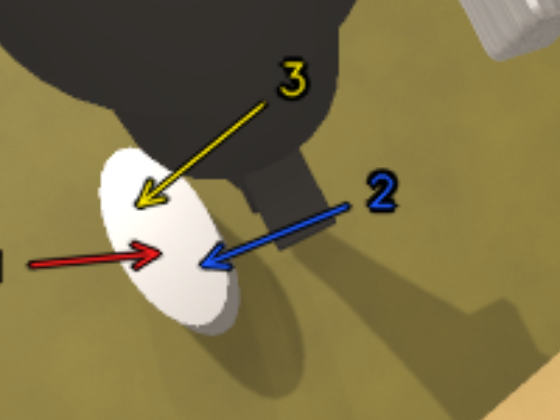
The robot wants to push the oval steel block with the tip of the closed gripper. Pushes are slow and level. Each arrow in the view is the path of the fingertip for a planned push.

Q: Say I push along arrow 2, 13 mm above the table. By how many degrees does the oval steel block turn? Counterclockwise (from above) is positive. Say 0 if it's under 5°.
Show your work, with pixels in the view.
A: The push goes from (346, 206) to (204, 264).
In the view, it goes mostly left.
The center of mass is at (173, 246). Projected to the push's height, it's at (177, 250).
The push's line passes below the center of mass.
Pushing left, below the center of mass, turns it clockwise.
Answer: -7
